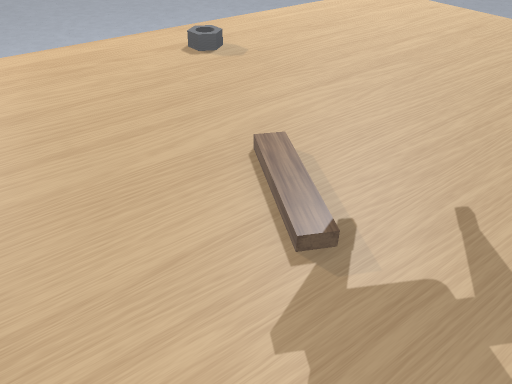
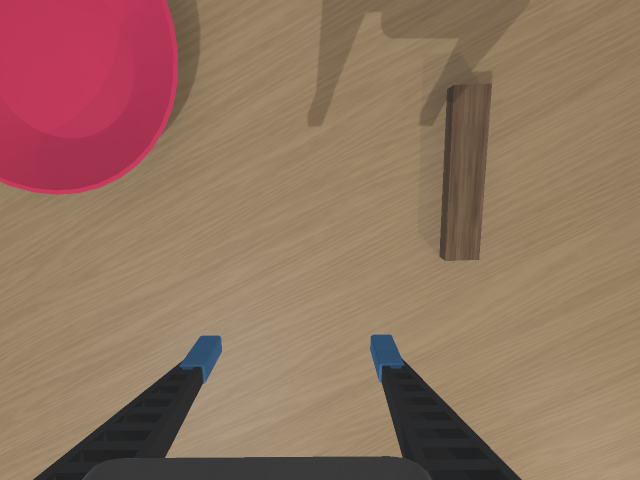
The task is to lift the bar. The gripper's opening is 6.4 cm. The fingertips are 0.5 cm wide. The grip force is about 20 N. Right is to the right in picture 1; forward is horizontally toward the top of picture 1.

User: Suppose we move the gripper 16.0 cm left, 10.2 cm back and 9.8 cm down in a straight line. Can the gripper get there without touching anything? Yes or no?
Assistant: Yes
